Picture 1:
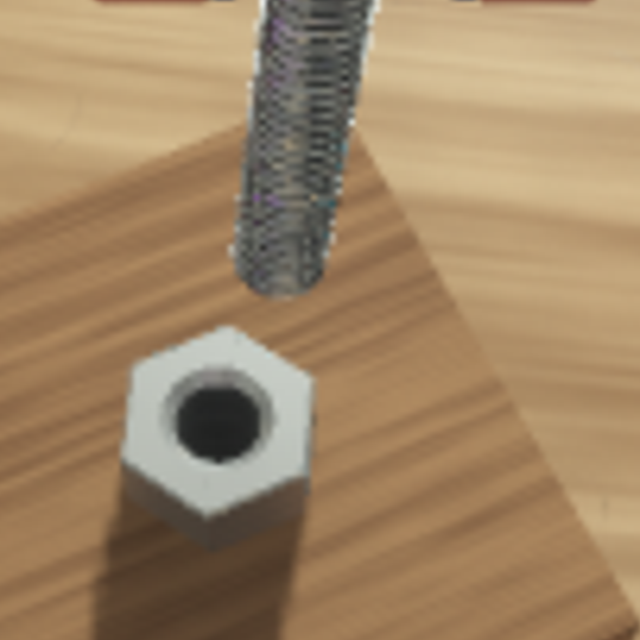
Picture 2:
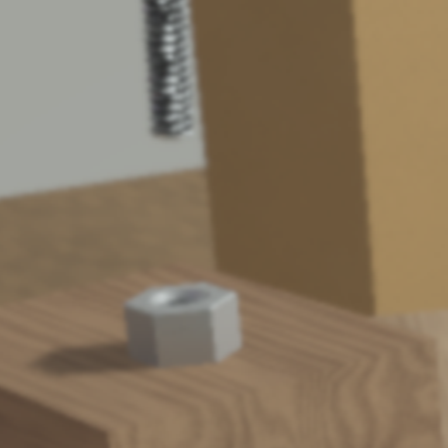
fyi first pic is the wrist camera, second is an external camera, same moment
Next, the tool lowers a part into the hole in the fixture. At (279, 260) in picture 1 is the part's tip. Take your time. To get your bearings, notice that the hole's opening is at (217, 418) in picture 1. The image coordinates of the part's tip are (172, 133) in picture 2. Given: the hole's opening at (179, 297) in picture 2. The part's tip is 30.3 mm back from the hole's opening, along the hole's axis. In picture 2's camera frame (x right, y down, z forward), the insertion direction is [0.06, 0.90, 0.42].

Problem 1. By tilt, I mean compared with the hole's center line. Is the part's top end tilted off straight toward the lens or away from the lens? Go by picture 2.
Toward the lens, 5 degrees.

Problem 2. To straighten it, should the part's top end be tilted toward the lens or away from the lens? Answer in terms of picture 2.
Away from the lens, 5 degrees.

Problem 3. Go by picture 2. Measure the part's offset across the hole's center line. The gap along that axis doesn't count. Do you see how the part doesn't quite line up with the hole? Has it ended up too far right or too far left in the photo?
It's ended up too far right.

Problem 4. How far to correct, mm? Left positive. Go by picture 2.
2 mm

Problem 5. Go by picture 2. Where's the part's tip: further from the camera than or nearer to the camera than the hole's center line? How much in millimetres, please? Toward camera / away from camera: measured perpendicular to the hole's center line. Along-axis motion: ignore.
nearer, 6 mm
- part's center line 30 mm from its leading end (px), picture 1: (310, 51)
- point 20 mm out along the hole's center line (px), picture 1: (206, 327)
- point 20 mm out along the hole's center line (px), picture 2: (167, 186)
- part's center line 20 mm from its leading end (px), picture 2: (165, 15)
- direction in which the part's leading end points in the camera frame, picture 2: [0.01, 0.87, 0.50]
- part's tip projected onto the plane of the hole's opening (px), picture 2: (191, 305)
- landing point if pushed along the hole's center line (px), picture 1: (285, 406)

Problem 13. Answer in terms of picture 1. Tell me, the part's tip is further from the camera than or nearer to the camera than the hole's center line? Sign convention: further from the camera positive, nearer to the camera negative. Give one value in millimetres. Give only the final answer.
1
